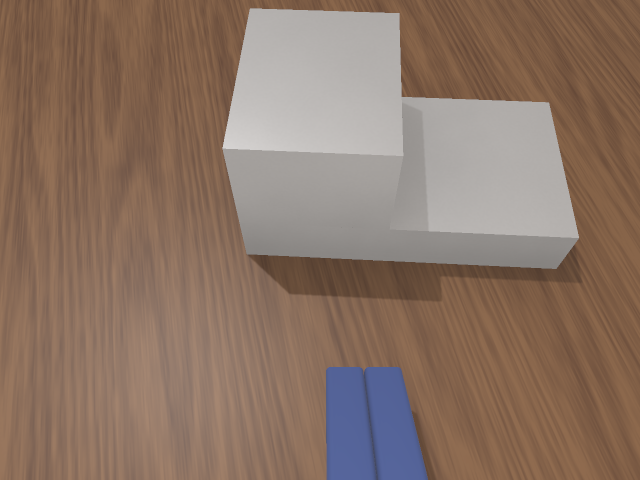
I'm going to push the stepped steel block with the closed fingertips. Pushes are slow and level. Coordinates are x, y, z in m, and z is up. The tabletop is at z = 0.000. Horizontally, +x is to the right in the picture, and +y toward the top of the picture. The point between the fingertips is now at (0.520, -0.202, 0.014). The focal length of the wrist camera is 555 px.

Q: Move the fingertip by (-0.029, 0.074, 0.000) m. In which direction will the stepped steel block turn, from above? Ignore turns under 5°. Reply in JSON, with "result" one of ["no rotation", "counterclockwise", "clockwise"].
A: {"result": "clockwise"}

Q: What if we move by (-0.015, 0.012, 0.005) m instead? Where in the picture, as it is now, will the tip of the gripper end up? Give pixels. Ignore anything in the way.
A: (300, 328)

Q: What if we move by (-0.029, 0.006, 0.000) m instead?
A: (245, 361)
